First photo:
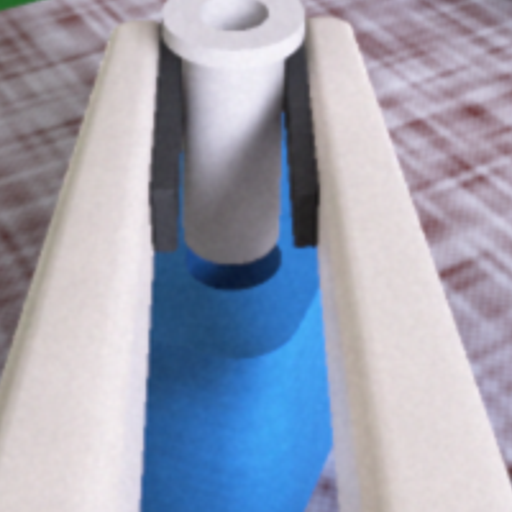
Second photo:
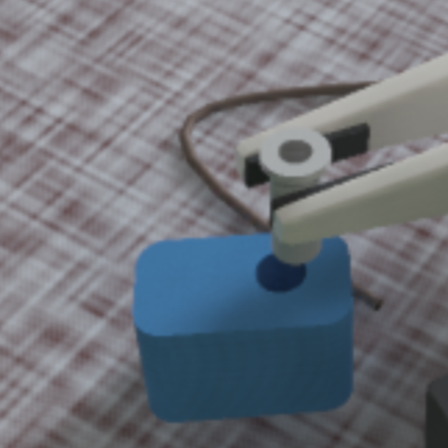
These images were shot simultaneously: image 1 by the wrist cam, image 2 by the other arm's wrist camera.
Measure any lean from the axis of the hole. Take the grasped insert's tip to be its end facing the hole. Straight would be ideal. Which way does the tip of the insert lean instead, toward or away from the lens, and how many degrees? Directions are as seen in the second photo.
Toward the lens, 2°
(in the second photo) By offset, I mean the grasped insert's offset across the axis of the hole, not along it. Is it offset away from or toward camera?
Away
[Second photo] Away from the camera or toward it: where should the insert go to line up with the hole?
Toward it
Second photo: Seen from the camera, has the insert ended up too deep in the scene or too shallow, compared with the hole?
Too deep
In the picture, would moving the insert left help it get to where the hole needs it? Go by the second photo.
Yes
